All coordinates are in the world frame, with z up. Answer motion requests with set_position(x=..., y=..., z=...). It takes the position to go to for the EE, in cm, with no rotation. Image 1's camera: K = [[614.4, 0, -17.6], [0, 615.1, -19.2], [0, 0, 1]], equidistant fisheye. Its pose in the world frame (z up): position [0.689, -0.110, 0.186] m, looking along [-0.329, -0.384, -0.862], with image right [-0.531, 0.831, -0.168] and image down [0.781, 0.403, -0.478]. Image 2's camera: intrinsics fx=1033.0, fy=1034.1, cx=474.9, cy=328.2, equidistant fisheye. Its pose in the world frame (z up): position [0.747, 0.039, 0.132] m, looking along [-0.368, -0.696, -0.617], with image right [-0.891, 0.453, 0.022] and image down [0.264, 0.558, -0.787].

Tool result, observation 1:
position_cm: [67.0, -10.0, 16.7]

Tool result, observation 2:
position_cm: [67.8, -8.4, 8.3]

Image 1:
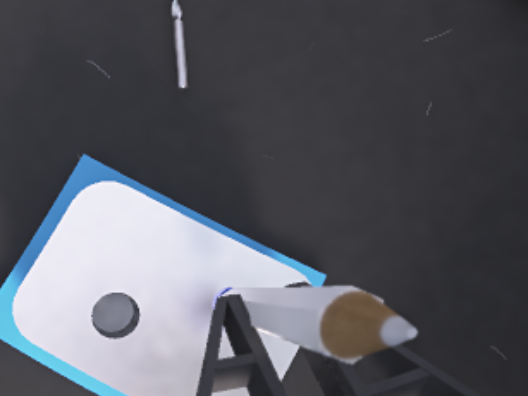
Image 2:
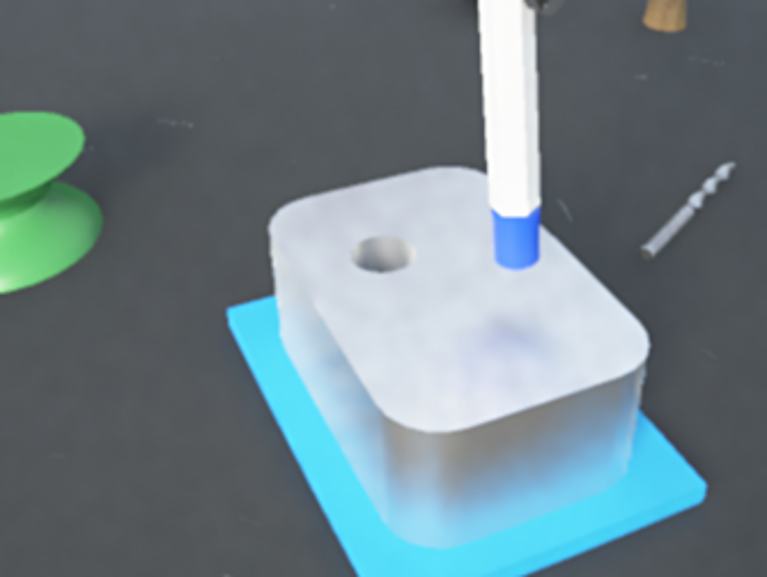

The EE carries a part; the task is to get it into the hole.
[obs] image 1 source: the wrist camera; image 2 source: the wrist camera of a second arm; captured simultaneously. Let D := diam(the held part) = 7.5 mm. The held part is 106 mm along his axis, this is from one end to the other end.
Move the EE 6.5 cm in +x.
set_position(x=74.3, y=-8.4, z=8.3)
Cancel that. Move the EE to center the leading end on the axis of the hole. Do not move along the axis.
set_position(x=69.3, y=-10.6, z=8.3)
